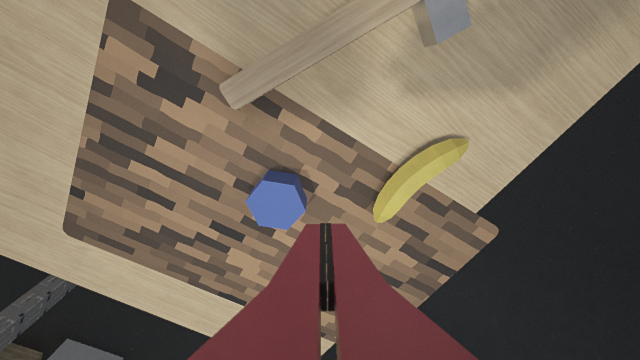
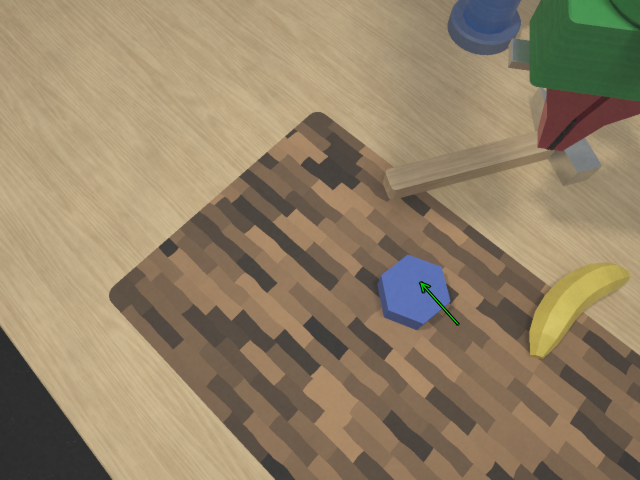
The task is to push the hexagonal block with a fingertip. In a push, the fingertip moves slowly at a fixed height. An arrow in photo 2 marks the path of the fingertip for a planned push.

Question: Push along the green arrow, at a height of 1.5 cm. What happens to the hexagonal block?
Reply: It slides, and turns counterclockwise by about 35° (seen from above).
